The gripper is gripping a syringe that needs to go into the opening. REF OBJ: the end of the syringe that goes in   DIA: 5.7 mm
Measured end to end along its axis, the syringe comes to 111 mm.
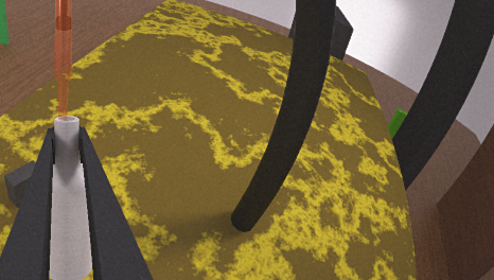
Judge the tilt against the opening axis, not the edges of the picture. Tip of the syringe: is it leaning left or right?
Left.

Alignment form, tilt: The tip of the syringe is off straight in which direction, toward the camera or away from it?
The tip is off straight by 14° toward the camera.

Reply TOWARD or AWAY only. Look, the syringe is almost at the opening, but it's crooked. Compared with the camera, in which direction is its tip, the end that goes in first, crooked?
TOWARD

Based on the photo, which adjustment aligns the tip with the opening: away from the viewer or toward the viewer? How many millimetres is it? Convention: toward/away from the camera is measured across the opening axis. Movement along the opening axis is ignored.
Unclear from this view: somewhere between 0.0 mm and 10.0 mm away. I'd look again from closer, or from another side.

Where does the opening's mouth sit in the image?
(66, 118)

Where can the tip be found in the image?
(62, 119)

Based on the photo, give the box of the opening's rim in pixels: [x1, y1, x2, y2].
[58, 116, 74, 120]

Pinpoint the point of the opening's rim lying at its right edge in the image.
(74, 118)

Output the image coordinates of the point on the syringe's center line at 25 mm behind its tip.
(63, 71)

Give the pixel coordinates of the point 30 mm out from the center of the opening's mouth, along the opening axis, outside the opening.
(65, 62)

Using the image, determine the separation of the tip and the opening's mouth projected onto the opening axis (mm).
1.4 mm

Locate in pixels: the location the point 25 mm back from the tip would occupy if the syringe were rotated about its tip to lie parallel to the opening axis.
(61, 70)

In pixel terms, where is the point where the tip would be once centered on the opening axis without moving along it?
(66, 116)

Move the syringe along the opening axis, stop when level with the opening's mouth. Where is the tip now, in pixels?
(62, 121)
